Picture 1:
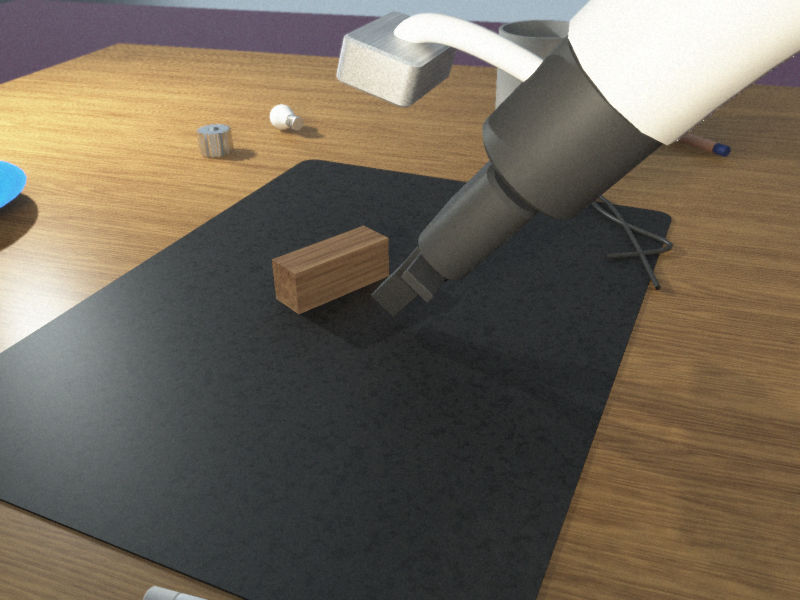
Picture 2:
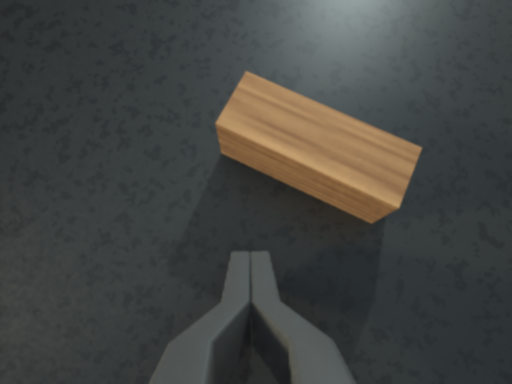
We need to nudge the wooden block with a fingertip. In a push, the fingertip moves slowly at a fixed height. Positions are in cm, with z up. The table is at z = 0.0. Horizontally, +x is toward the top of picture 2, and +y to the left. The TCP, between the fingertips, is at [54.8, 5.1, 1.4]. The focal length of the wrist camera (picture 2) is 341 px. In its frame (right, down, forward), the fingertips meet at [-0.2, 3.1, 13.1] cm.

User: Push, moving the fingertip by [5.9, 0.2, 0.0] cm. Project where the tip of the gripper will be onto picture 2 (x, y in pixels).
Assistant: [247, 133]

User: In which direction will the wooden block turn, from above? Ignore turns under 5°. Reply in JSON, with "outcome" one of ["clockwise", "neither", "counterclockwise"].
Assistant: {"outcome": "clockwise"}

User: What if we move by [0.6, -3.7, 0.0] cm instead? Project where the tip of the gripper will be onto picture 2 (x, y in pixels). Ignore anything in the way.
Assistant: [344, 255]
